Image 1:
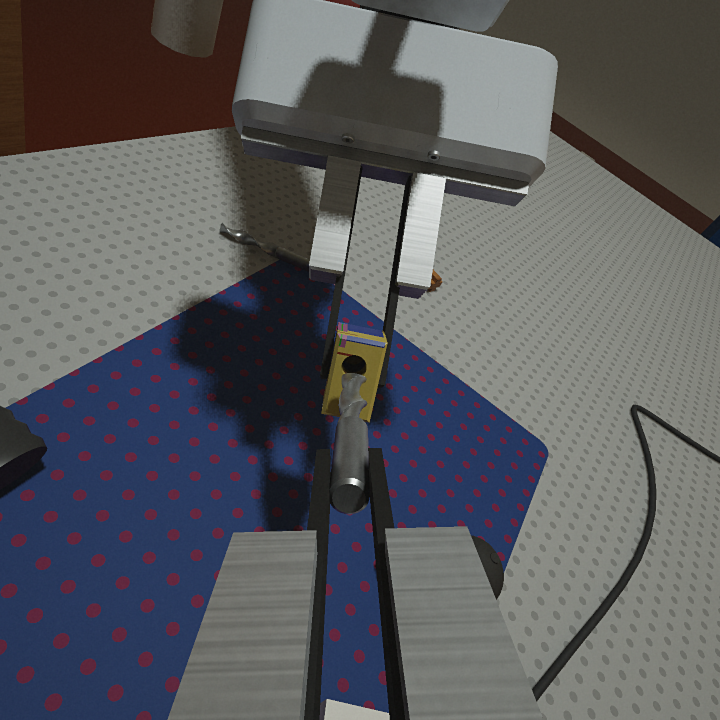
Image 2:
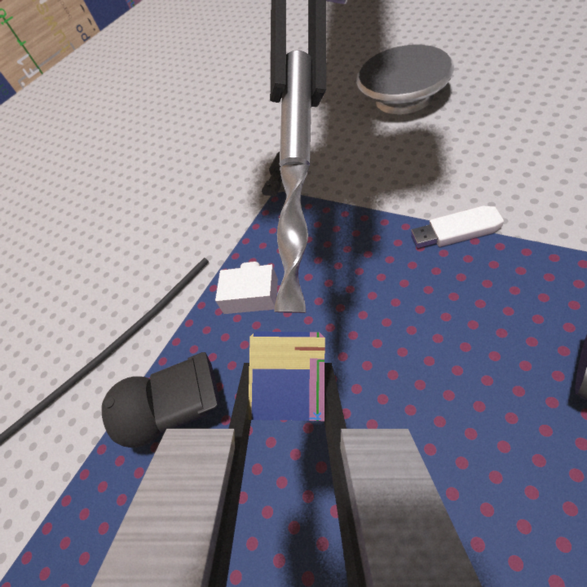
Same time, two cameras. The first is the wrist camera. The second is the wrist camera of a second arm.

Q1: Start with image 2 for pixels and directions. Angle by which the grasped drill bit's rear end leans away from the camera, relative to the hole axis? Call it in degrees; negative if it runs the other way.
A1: 2
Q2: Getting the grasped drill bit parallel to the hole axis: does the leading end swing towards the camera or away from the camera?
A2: Away
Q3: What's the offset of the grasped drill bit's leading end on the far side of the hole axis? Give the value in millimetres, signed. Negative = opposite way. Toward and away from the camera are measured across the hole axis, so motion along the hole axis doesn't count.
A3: 2
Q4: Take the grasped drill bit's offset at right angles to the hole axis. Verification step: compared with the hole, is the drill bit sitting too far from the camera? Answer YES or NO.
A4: YES
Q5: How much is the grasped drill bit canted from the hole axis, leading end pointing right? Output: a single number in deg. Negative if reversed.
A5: -1
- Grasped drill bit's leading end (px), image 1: (354,378)
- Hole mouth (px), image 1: (354,367)
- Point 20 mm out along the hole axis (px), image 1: (354,384)
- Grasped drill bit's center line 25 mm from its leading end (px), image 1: (352,405)
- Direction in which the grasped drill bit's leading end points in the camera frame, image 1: [0.01, -0.30, 0.95]
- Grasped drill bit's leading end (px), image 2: (290,312)
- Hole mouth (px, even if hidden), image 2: (291,332)
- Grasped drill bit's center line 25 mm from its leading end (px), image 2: (292,225)
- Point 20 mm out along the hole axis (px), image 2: (292,260)
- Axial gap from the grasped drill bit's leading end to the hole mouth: 6 mm
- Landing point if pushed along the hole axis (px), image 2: (290,333)
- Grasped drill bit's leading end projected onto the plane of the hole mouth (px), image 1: (354,373)
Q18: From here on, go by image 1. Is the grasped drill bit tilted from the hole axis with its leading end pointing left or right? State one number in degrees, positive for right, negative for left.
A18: 1
